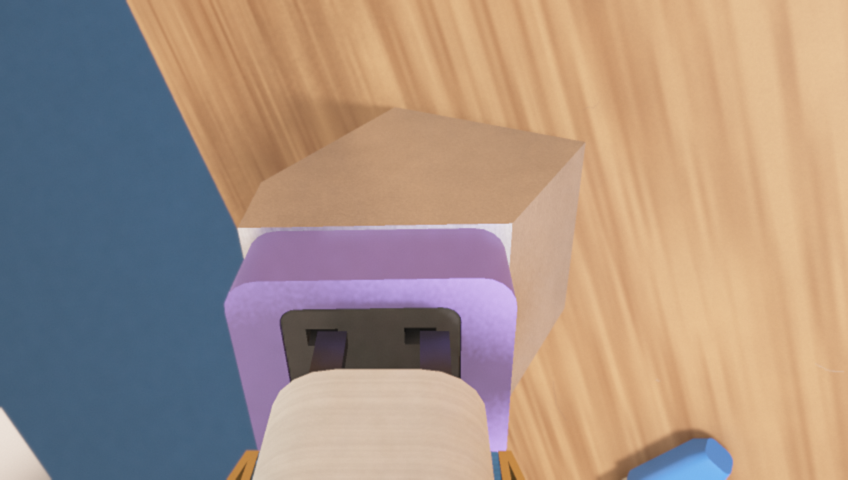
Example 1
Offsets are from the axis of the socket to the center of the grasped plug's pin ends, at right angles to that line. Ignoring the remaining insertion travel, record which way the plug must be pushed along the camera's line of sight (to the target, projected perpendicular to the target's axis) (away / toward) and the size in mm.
Away, 3 mm

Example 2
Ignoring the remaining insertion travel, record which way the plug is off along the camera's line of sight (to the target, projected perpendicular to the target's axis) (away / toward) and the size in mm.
Toward, 3 mm

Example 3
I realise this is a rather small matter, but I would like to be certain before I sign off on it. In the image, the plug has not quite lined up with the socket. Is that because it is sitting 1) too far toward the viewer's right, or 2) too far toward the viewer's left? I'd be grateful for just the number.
1

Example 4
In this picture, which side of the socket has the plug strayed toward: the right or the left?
It has strayed toward the right.

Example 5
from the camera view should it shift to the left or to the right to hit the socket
to the left
